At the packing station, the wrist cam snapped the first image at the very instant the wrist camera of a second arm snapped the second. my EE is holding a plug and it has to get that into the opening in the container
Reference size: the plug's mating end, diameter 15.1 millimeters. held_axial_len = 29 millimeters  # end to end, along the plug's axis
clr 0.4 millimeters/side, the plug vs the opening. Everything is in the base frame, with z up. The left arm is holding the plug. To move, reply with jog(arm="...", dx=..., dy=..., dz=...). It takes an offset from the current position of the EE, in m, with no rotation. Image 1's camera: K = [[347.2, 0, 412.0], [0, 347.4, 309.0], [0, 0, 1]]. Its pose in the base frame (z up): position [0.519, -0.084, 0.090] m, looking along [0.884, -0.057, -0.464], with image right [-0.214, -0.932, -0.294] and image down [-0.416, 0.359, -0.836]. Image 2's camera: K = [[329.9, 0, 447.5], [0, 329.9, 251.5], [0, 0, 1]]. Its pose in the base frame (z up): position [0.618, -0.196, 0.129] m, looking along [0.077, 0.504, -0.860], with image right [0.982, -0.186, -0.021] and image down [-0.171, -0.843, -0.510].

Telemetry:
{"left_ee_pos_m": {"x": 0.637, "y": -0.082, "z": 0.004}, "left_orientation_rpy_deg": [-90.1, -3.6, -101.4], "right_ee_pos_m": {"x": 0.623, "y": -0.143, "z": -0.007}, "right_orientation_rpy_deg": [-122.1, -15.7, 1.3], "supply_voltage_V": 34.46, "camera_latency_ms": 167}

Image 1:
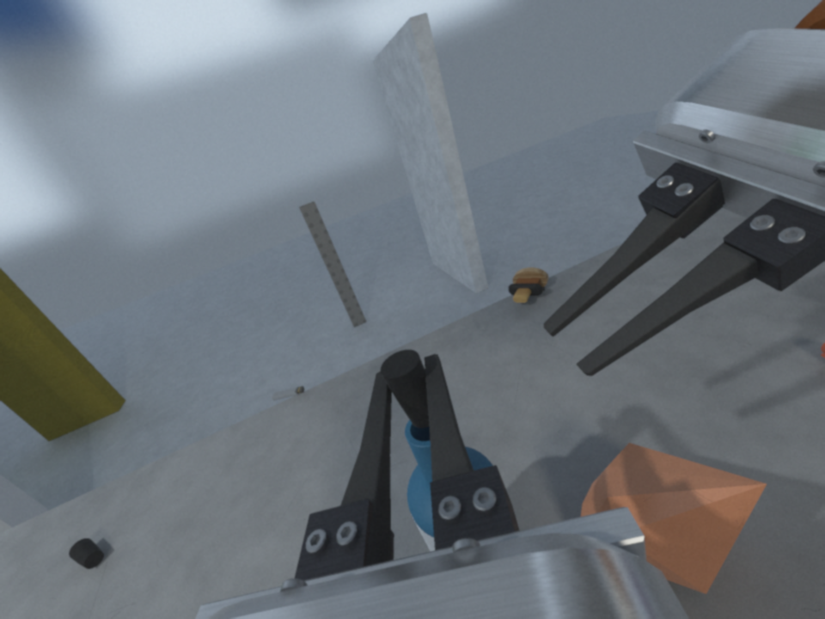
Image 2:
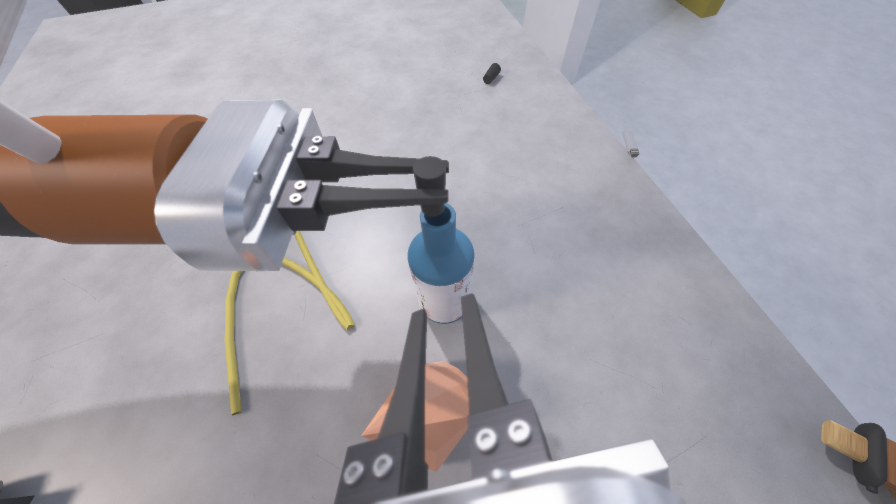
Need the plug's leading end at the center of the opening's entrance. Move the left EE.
jog(arm="left", dx=0.003, dy=0.001, dz=-0.009)
